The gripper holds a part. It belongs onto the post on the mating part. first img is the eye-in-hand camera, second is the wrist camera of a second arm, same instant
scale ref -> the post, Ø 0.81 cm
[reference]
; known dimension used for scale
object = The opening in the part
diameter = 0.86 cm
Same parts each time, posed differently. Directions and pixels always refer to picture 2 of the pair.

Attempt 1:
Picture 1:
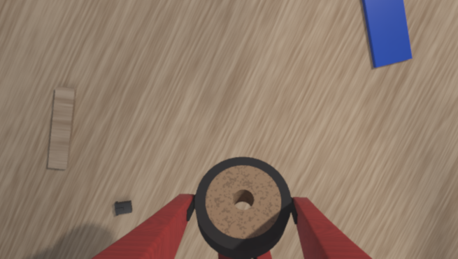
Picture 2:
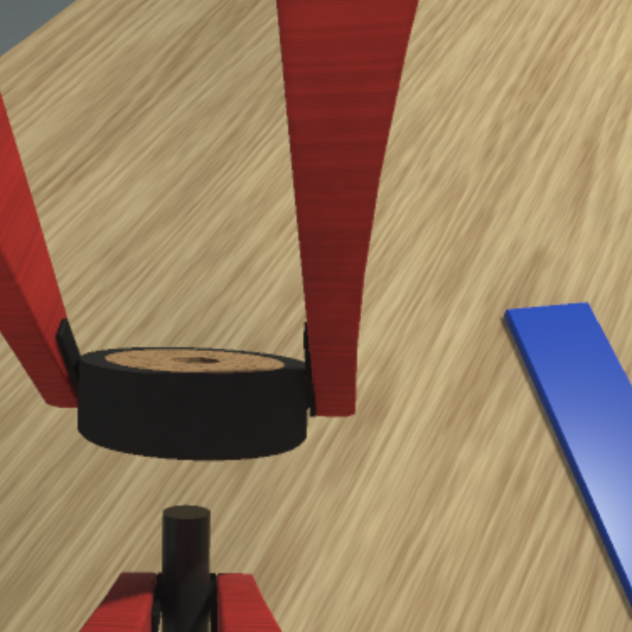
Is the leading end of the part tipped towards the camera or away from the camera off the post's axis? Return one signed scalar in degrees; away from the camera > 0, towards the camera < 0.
1.1
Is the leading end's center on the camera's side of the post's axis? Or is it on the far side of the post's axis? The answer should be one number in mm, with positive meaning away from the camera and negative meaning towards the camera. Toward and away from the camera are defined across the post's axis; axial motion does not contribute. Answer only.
5.4
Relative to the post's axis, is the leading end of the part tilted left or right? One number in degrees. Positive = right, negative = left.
-1.6
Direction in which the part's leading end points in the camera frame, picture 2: [-0.04, 1.00, 0.06]

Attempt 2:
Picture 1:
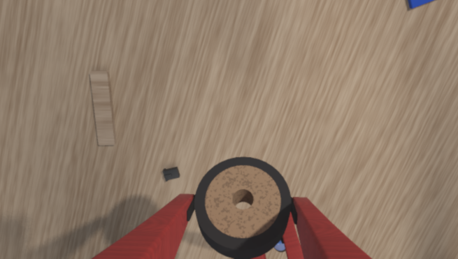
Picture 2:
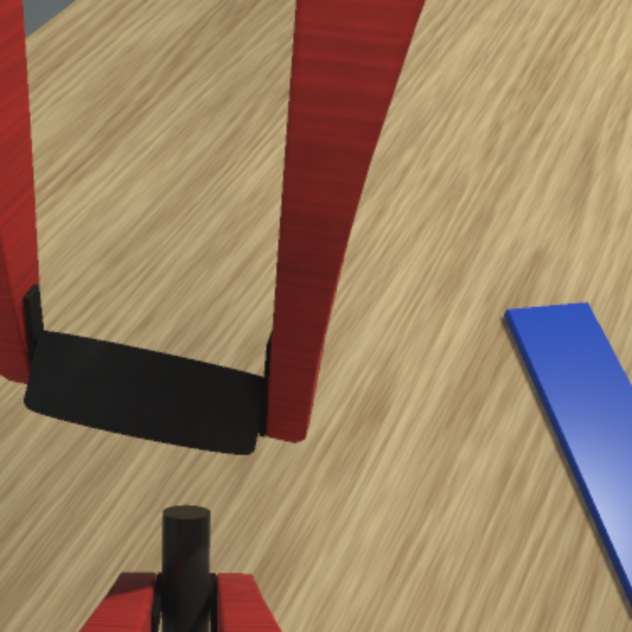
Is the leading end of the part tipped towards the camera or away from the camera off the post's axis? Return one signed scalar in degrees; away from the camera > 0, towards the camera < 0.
-7.8
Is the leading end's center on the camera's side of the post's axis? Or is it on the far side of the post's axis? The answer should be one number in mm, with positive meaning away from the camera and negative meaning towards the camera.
1.4
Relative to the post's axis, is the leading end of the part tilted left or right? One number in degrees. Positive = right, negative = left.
-11.6
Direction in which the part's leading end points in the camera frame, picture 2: [-0.21, 0.97, -0.10]

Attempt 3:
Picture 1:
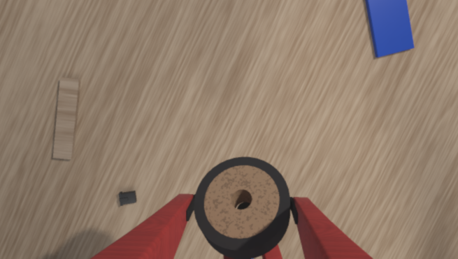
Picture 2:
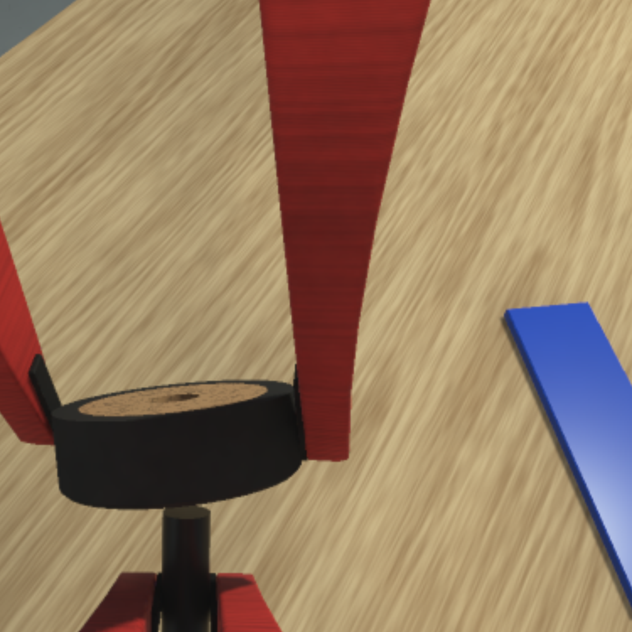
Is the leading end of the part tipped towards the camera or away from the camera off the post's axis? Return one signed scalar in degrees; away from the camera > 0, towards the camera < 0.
-0.9
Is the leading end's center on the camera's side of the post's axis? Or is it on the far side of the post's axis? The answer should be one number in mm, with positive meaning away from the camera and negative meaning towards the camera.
-3.1
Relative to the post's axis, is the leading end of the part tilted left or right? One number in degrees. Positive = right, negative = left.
6.4
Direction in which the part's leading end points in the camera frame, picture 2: [0.10, 0.99, 0.03]

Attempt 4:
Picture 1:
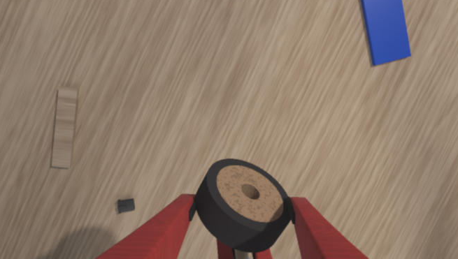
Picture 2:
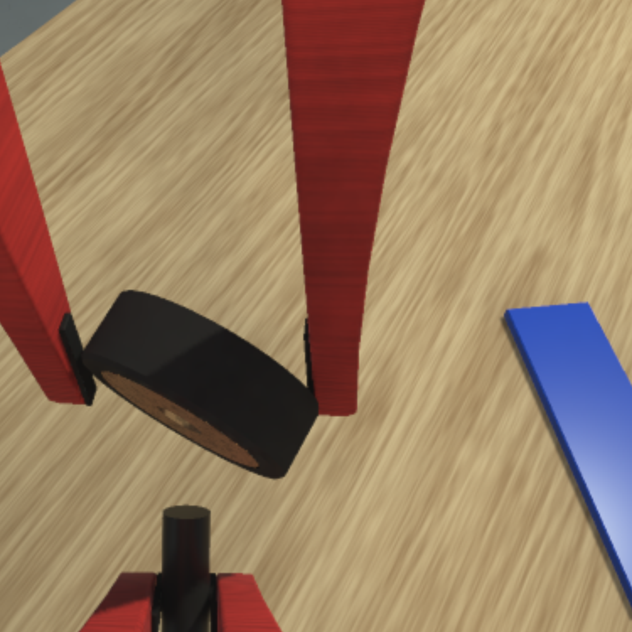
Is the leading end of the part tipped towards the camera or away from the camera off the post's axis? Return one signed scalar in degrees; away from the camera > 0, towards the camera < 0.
-18.4
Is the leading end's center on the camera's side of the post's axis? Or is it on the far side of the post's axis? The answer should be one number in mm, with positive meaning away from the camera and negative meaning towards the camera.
0.3
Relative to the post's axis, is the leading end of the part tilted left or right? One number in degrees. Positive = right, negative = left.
-30.0
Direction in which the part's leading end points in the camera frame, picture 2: [-0.50, 0.83, -0.25]
